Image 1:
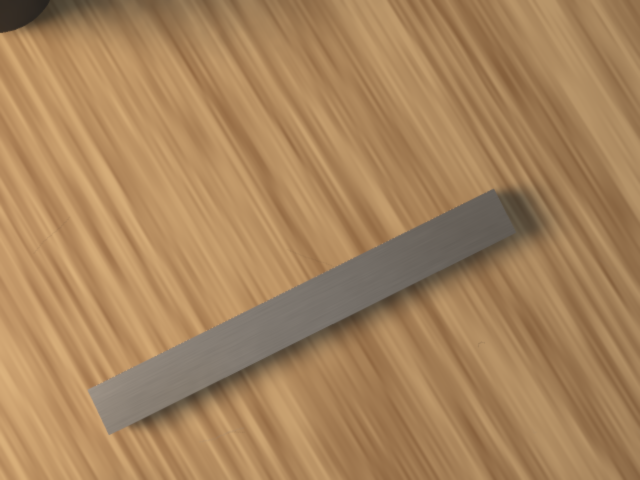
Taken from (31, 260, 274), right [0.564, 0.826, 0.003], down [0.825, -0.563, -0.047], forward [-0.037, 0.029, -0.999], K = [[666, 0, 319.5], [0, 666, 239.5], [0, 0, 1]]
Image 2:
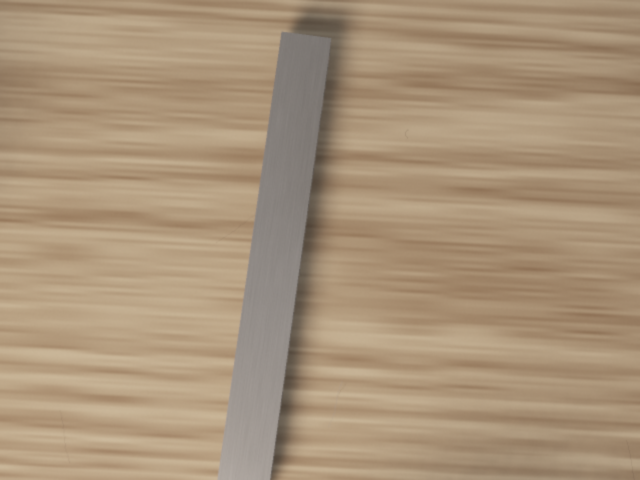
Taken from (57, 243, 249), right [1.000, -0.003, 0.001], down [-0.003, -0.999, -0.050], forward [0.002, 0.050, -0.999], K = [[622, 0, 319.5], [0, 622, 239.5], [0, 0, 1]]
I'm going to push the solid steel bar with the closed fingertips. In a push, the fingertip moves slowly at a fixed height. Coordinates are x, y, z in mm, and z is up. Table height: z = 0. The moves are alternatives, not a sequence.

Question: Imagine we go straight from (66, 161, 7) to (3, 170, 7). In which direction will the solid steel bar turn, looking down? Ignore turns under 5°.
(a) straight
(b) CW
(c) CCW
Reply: b

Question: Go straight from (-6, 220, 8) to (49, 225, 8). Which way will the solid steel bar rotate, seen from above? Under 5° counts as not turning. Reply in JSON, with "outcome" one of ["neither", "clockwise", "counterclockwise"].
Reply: {"outcome": "counterclockwise"}

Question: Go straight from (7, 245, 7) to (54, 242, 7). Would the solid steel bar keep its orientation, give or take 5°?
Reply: No
